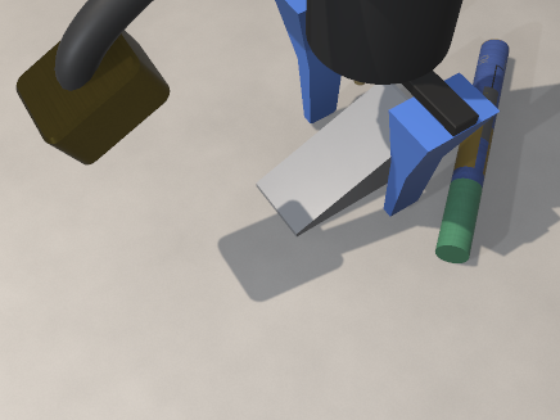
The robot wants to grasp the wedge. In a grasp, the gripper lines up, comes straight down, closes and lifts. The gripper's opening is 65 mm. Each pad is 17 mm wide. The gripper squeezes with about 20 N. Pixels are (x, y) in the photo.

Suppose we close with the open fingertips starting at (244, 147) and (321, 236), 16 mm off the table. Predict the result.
The fingers miss it, and close on air.
